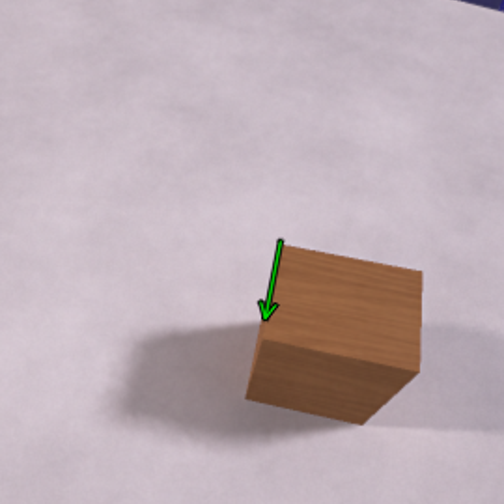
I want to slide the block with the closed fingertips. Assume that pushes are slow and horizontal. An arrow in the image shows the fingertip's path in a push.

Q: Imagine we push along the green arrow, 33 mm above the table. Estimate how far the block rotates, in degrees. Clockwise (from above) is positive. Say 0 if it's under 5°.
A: -32
